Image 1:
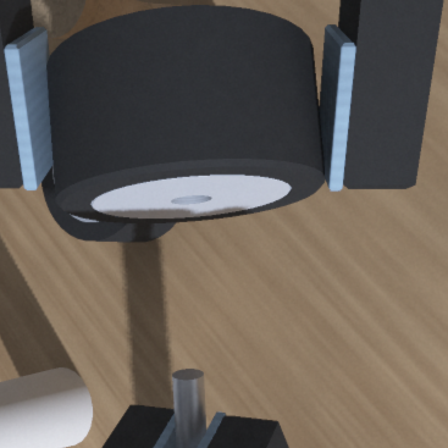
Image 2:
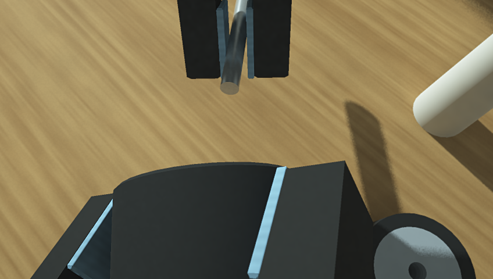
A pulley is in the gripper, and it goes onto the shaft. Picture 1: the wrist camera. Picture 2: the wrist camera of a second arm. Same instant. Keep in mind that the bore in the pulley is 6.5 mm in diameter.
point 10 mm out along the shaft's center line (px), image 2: [224, 117]
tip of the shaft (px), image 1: [188, 374]
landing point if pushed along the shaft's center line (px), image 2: [225, 92]
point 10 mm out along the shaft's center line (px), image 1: [184, 315]
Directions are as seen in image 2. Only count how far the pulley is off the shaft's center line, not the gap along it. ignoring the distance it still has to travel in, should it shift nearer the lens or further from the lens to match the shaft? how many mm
nearer the lens, 2.0 mm
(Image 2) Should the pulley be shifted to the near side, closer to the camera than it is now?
Yes
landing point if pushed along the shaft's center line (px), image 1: [199, 371]
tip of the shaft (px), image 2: [229, 88]
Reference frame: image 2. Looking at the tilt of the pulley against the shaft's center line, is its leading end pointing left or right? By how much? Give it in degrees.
left, 13 degrees
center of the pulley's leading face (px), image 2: [209, 186]
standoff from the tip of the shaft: 28.4 mm
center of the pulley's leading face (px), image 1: [191, 199]
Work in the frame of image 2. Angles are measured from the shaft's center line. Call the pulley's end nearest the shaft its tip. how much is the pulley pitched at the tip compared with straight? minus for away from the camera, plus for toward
+11°
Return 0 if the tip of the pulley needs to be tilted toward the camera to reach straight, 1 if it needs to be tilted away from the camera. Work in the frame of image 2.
1
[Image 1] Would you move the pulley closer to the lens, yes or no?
Yes
